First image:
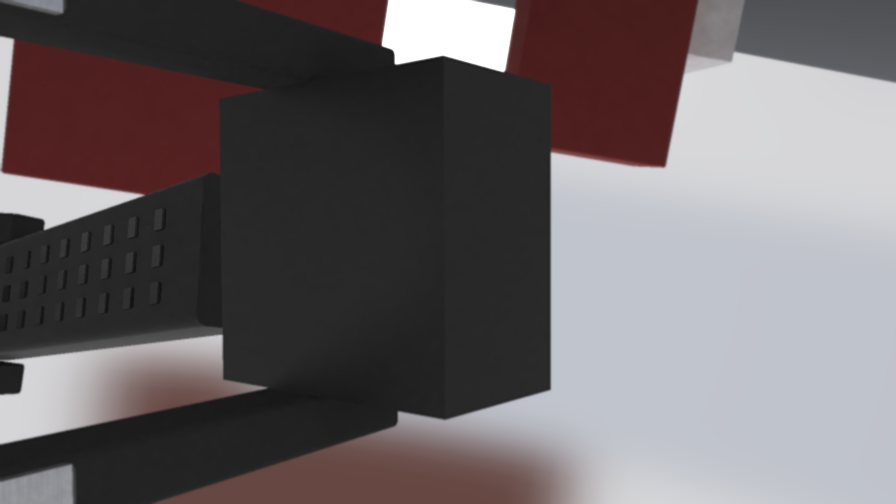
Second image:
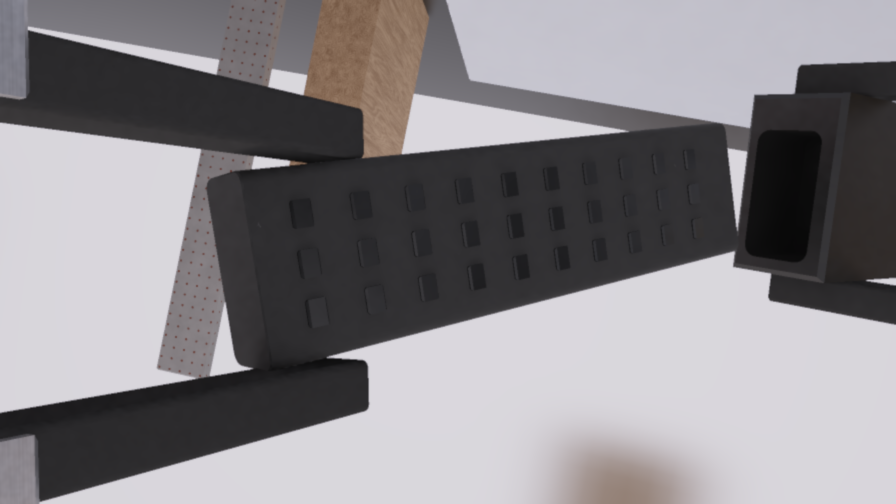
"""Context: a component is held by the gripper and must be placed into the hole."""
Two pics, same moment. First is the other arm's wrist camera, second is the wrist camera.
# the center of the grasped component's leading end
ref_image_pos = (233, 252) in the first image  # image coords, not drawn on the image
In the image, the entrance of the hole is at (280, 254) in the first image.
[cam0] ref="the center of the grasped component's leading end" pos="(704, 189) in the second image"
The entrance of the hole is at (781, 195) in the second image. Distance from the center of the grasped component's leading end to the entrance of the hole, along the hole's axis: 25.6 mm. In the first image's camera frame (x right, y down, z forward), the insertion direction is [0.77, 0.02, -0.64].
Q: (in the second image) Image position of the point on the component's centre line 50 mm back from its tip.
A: (576, 212)
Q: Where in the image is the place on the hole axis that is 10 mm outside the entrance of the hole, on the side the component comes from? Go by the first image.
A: (249, 253)
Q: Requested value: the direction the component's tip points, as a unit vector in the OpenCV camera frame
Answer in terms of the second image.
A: [0.80, -0.16, 0.57]
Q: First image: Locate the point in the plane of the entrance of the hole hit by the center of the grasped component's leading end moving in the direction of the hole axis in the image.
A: (308, 253)
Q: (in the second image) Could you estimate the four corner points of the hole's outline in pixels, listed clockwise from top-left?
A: (759, 129), (823, 130), (805, 264), (743, 254)
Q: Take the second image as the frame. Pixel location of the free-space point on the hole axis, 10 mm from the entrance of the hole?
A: (762, 194)
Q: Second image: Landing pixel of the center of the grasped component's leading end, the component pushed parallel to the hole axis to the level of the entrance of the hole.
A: (757, 192)
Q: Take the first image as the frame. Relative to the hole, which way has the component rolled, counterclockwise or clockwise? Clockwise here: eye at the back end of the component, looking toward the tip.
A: Counterclockwise
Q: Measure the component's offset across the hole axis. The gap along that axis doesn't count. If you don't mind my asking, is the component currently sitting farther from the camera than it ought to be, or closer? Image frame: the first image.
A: farther
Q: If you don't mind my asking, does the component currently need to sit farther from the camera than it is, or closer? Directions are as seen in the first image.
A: closer
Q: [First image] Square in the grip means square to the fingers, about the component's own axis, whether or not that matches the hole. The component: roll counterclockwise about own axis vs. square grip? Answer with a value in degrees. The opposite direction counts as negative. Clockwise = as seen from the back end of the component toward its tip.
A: 1
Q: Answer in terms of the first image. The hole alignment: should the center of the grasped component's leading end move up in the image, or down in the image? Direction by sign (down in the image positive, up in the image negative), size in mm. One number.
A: 0.3
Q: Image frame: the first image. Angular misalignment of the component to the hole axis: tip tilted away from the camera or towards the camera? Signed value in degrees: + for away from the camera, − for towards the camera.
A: 0
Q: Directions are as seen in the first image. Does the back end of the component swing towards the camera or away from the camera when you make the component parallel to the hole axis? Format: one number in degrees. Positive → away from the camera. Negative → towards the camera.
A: 0
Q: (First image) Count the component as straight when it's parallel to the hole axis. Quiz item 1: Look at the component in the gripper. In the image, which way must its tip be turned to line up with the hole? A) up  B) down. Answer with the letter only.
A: B
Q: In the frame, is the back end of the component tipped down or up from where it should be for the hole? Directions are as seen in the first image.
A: down
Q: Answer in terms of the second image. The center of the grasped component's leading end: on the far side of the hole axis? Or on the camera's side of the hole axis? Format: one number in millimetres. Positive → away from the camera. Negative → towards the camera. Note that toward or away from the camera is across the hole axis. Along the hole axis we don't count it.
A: 7.6
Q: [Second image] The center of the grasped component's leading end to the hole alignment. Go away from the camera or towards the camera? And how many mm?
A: Towards, 7.6 mm
